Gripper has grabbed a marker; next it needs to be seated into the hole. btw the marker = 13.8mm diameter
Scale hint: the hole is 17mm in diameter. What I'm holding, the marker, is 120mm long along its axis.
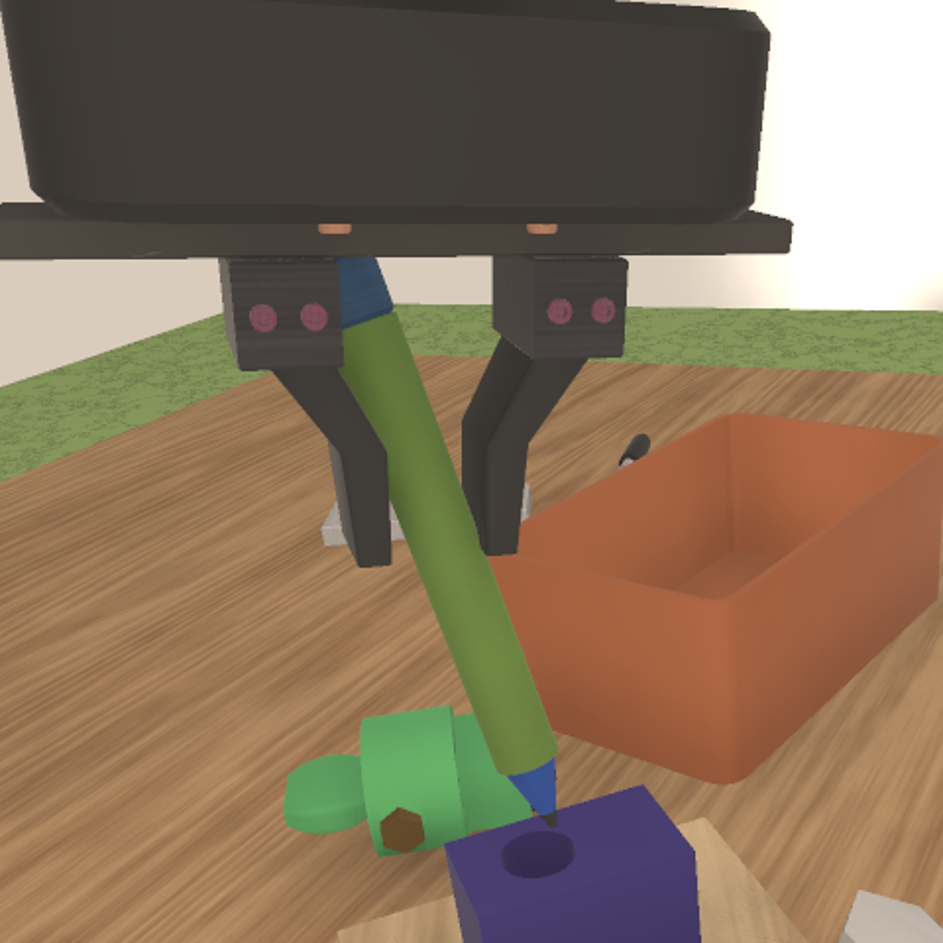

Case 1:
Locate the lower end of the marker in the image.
[553, 827]

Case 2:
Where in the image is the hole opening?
[538, 853]

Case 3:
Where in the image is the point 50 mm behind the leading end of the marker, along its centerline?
[471, 613]

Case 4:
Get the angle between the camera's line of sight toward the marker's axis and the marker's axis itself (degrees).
66°

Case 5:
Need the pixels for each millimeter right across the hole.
4.5

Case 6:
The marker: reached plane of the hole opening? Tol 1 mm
No

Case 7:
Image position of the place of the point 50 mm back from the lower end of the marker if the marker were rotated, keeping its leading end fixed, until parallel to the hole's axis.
[524, 617]

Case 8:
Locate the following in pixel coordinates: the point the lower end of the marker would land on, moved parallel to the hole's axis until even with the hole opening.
[558, 863]

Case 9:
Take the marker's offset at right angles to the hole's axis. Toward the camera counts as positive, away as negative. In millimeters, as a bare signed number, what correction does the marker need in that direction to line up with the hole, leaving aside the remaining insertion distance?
-4.6

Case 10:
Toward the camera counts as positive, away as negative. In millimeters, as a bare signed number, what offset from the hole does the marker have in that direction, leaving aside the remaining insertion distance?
4.6

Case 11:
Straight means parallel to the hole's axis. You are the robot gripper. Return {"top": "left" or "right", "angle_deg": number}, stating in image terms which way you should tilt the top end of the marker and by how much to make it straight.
{"top": "right", "angle_deg": 12}

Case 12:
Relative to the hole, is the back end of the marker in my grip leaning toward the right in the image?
No

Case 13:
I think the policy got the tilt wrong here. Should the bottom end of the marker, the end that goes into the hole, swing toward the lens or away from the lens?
away

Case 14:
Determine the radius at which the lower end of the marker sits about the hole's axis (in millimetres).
6.2 mm
